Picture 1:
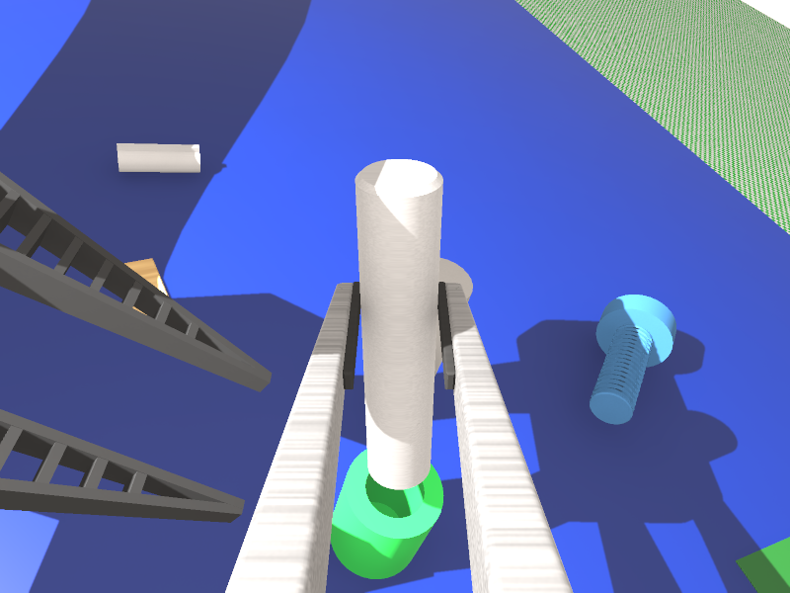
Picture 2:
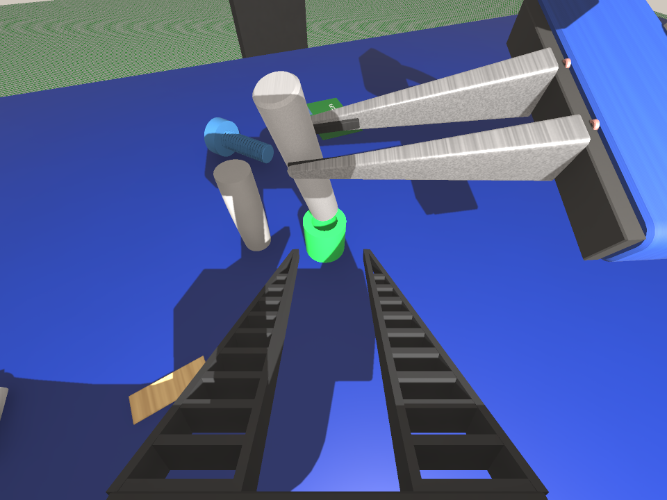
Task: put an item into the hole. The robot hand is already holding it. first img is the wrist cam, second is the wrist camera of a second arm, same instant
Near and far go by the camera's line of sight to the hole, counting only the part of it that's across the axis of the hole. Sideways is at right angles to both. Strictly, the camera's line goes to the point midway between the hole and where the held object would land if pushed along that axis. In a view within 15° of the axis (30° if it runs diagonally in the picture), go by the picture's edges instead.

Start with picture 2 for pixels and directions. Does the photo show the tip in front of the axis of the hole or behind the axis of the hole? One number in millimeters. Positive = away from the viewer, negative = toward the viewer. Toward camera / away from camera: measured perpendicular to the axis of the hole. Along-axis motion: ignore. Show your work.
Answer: Picture 2: tip at (324, 209), hole at (324, 220)
Picture 1: tip at (399, 466), hole at (395, 488)
Let g be the gap along the axis, d the offset away from picture 2's camera, and s the offset to the right in picture 2
s ≈ 0.3 mm
In picture 2 it looks 8.1 mm out along the axis: 0.65 g + 0.76 d = 8.1
In picture 1 it looks -1.9 mm across the axis (right is positive): 0.91 d + 0.42 s = -1.9
Solving: g = 15.1 mm, d = -2.2 mm
So: -2.2

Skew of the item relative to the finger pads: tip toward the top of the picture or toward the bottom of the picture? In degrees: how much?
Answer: 0°

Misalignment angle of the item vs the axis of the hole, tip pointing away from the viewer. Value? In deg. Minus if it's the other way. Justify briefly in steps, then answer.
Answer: Tip at (324, 209)
50 mm back along its center line: (307, 166)
If it were straight, that would be at (323, 150)
The difference has a component of 12.5 px toward the viewer
At about 1.12 px/mm, that's 12.5 / 1.12 = 11.2 mm
Its top leans asin(11.2 / 50) = 13° that way, so its tip points away from the viewer
So: 13

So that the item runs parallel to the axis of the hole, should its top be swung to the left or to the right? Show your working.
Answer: Tip at (324, 209)
50 mm back along its center line: (307, 166)
If it were straight, that would be at (323, 150)
The difference has a component of 16.1 px to the left
At about 1.75 px/mm, that's 16.1 / 1.75 = 9.2 mm
Its top leans asin(9.2 / 50) = 11° that way, so its tip points to the right
So: right

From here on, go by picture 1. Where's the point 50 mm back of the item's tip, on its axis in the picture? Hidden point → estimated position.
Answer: (399, 345)

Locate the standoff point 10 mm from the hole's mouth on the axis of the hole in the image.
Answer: (402, 474)

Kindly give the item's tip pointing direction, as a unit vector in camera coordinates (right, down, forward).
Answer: [0.00, 0.83, 0.56]

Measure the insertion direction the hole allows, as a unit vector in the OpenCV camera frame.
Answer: [-0.23, 0.69, 0.68]

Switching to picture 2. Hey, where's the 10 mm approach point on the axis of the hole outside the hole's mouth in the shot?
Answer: (324, 212)

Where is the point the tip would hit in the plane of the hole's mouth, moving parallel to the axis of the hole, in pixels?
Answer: (325, 223)

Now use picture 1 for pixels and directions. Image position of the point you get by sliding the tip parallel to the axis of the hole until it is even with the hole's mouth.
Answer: (388, 488)

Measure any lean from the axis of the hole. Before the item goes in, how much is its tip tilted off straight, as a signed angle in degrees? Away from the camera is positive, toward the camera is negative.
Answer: -5°

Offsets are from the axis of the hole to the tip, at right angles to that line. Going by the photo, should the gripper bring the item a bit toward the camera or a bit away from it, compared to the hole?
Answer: A bit away from the camera, 1.2 mm.

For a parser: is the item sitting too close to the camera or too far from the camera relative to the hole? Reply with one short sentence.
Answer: It is too close to the camera.
